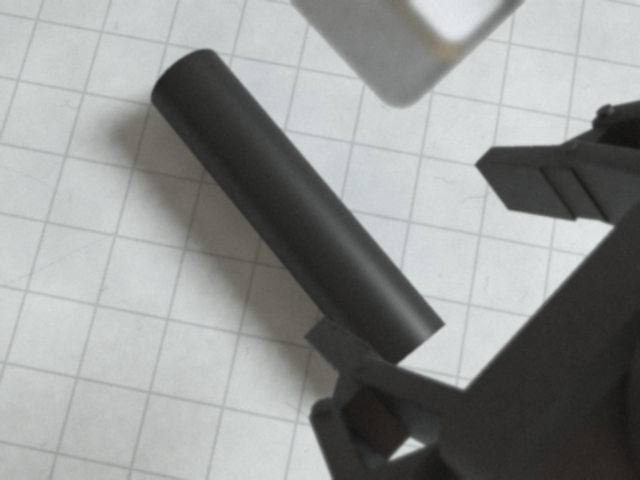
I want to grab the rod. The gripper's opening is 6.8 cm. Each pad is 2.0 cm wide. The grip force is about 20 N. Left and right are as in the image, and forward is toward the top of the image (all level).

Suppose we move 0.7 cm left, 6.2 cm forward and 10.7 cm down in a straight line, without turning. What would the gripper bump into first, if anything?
The rod
